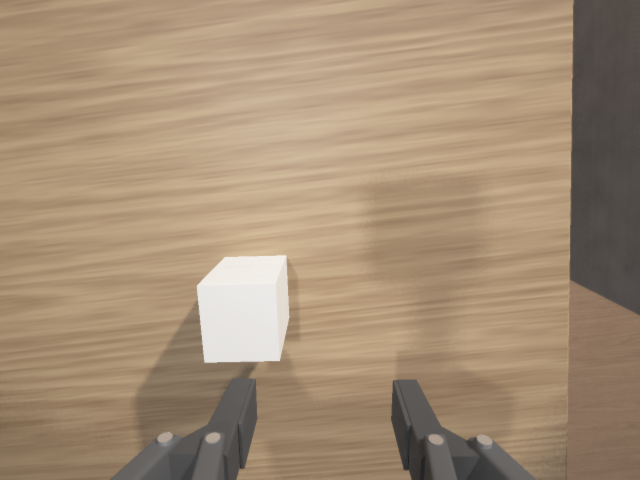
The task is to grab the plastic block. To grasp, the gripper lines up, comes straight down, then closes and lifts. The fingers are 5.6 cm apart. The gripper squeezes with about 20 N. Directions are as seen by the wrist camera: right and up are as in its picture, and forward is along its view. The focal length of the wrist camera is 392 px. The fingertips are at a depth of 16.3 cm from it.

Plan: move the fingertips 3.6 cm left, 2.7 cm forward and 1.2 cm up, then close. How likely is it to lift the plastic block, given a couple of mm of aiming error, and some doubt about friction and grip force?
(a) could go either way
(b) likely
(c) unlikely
b
